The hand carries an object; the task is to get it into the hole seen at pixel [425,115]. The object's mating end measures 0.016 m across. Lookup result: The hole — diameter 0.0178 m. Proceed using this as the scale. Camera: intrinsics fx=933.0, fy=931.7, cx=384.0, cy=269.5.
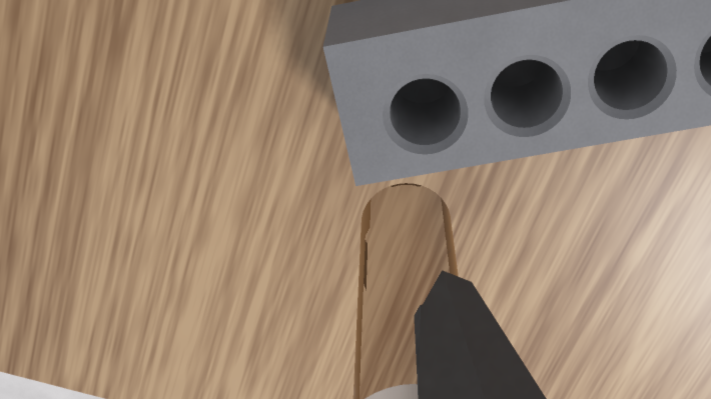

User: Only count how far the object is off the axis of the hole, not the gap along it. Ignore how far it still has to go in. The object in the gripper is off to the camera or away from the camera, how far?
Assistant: To the camera, 9 mm.
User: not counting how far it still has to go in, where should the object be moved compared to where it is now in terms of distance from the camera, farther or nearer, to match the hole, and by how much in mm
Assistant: farther, 9 mm
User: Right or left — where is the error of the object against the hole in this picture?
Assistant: Left
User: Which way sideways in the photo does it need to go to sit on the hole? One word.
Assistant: right
